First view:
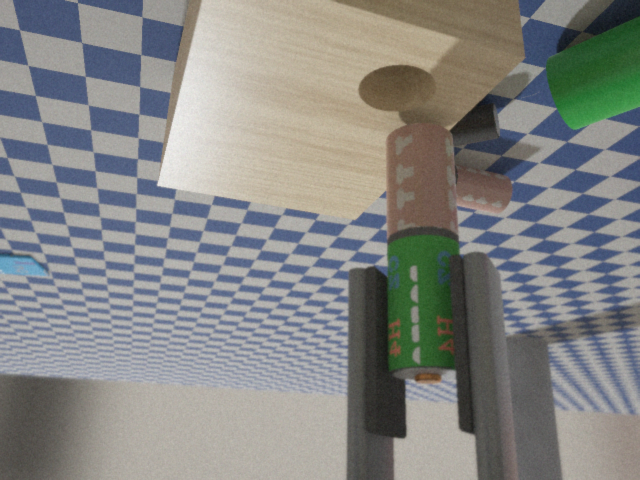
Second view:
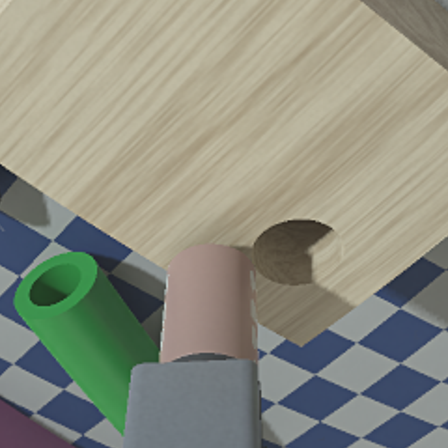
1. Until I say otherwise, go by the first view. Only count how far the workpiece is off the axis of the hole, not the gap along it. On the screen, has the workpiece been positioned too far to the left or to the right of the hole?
It has been positioned too far to the right.

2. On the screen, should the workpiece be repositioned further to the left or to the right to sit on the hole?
It should be repositioned further to the left.

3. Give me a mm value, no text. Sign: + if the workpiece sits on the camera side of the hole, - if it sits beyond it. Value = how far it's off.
-13.5

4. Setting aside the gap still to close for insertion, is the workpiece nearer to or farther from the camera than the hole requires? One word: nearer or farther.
farther

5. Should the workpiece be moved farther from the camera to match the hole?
No
